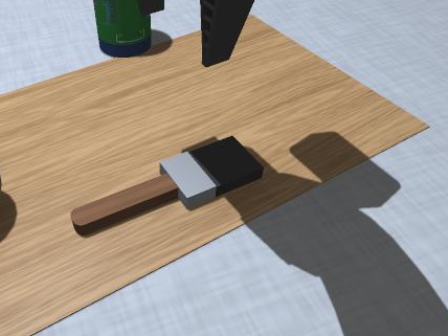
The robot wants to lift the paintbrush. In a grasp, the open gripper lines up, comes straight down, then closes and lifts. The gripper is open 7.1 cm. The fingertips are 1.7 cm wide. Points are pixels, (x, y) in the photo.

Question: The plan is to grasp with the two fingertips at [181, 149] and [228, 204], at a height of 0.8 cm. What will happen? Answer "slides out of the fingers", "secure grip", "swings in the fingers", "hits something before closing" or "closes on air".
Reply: secure grip
